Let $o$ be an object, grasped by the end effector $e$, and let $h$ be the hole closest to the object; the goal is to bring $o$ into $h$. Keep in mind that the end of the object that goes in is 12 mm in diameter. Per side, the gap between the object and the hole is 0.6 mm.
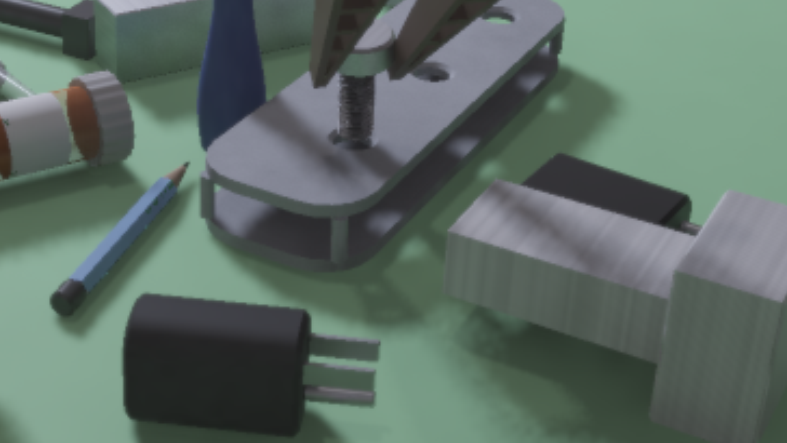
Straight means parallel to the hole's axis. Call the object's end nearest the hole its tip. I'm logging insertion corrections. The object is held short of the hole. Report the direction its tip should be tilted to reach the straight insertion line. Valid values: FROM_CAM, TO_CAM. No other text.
TO_CAM
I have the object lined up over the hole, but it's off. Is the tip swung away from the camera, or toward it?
Away from the camera.
